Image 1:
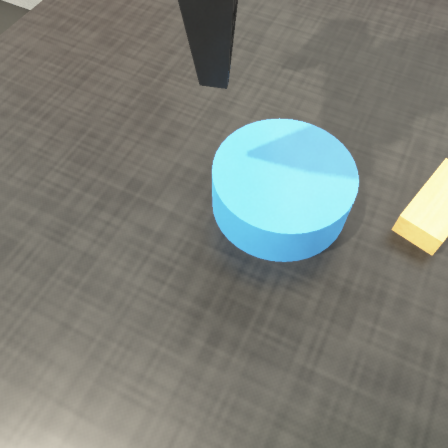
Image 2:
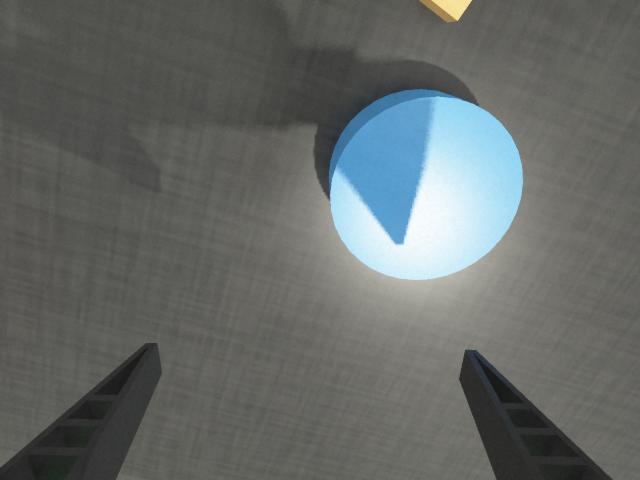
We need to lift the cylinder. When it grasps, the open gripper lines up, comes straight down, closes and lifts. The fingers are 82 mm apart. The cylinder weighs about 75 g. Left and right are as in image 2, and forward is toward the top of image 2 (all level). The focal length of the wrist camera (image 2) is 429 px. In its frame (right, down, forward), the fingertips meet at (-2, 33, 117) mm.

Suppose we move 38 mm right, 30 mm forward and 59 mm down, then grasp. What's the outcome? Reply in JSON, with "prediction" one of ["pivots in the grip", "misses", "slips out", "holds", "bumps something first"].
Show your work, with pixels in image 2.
Open fingertips: (305, 185) and (528, 191)
Their height above the table: 14 mm
Way in: clear.
The fingers overlap it by 10 mm from their tips.
Width at the pads: 65 mm
Once gripped, the pads press on it head-on.
Weight: about 75 g
Center of mass: (418, 186), 0 mm horizontally from the middle of where it's gripped
The pads can hold that.
Answer: {"prediction": "holds"}
